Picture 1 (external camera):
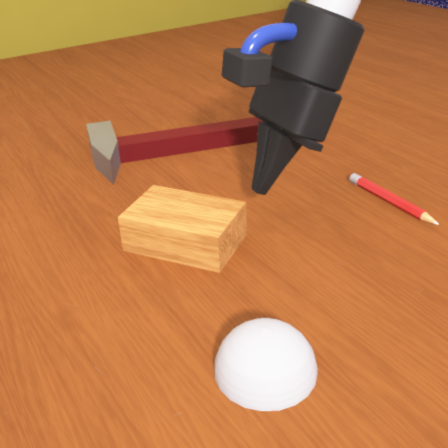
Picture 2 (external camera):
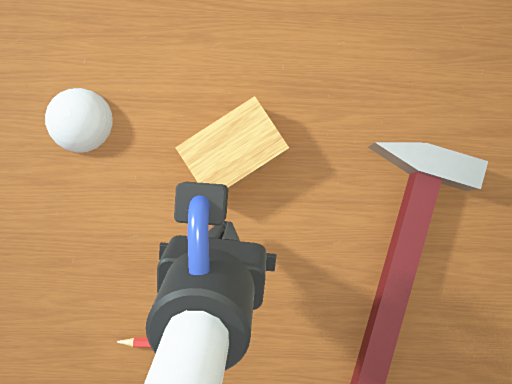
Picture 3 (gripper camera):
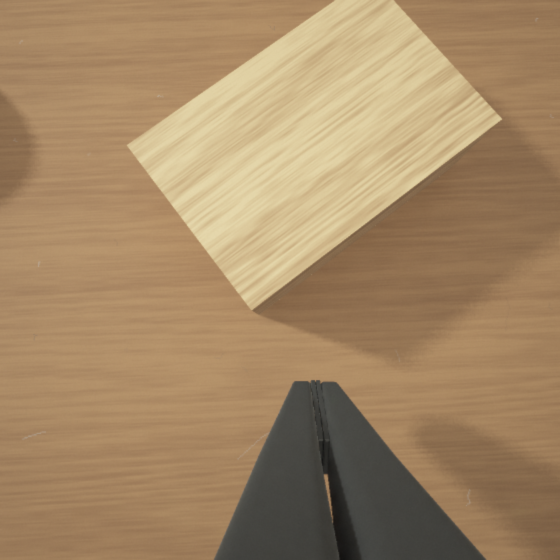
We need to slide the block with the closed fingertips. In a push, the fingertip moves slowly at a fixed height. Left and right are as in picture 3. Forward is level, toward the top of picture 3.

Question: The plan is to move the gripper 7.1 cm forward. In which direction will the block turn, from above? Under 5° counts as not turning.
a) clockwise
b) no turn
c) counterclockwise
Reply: a
